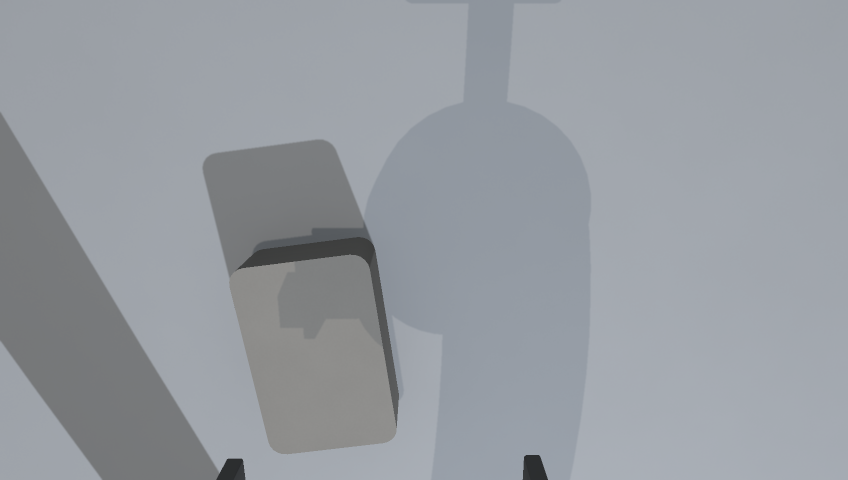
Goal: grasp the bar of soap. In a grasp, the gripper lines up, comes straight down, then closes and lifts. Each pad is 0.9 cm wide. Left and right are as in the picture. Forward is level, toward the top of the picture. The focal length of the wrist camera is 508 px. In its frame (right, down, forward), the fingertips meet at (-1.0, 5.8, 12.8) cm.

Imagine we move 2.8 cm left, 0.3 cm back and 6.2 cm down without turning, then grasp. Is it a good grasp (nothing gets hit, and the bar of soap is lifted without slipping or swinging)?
No

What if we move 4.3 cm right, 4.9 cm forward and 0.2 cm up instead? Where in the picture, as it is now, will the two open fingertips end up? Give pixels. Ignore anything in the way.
(415, 292) and (730, 289)
